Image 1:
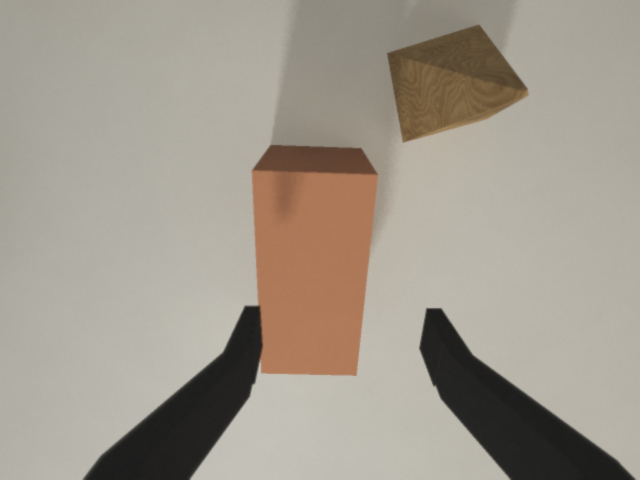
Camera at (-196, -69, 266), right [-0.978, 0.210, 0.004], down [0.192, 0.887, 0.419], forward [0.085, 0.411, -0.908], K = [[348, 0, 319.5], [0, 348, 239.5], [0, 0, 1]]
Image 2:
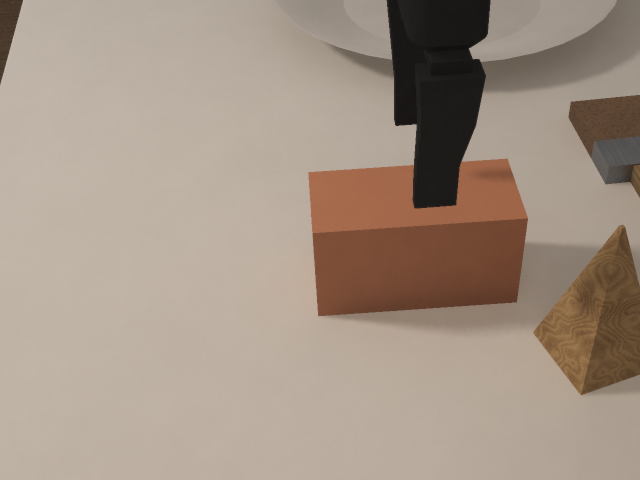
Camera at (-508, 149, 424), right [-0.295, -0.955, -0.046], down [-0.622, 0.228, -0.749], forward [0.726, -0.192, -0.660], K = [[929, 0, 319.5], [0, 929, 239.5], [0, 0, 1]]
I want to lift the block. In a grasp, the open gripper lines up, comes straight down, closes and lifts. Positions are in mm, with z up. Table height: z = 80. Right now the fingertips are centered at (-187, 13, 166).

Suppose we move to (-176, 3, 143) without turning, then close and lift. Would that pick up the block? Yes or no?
No

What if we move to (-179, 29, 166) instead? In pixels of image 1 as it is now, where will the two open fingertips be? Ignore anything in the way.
(252, 364) and (403, 366)

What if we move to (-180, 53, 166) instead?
(273, 407) and (414, 409)

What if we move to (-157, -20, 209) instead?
(55, 362) and (324, 365)

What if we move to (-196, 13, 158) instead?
(286, 309) and (438, 311)
